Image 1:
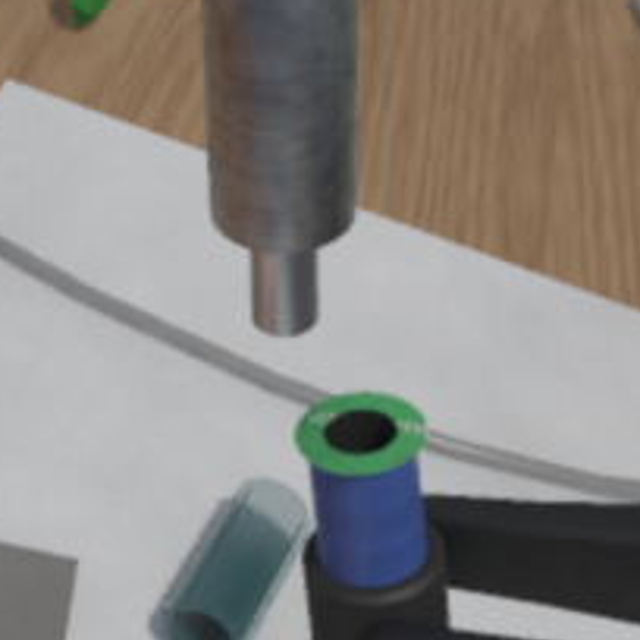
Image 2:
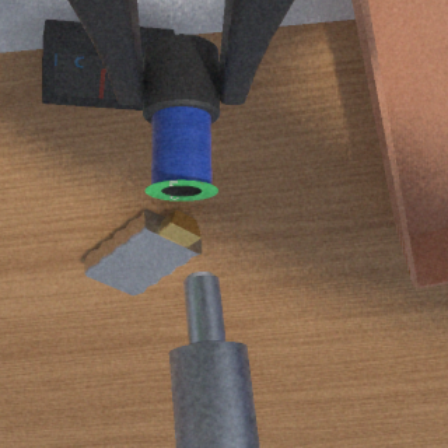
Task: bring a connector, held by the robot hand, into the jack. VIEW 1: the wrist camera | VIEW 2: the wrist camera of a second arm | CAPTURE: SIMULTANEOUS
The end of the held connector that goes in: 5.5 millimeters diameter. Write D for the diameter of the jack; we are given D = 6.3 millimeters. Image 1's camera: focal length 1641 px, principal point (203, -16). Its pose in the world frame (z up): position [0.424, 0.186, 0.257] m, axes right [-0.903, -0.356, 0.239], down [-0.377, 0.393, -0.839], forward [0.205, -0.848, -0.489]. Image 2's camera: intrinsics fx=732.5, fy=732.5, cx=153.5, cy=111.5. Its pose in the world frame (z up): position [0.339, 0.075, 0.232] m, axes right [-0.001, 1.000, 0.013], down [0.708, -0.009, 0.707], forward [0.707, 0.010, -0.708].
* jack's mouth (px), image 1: (360, 431)
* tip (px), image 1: (285, 323)
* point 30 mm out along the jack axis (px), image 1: (327, 105)
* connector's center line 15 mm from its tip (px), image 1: (282, 165)
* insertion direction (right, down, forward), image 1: [0.12, 0.93, 0.35]
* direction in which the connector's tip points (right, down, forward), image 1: [0.04, 0.89, 0.46]
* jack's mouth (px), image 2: (181, 190)
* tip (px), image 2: (200, 275)
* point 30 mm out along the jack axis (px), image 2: (182, 403)
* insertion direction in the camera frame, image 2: [0.01, -0.92, 0.38]
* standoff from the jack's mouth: 11.9 mm
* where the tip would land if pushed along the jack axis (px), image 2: (199, 199)
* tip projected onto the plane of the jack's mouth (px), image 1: (299, 447)
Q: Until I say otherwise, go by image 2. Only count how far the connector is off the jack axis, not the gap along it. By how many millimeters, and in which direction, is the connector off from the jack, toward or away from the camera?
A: 4.5 mm away from the camera
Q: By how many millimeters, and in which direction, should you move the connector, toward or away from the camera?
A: 4.5 mm toward the camera
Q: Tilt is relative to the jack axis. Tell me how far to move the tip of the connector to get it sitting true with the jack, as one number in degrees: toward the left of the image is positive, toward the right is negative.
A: -5°
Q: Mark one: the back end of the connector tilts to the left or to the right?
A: right
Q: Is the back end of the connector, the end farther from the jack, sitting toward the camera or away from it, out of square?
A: Toward the camera
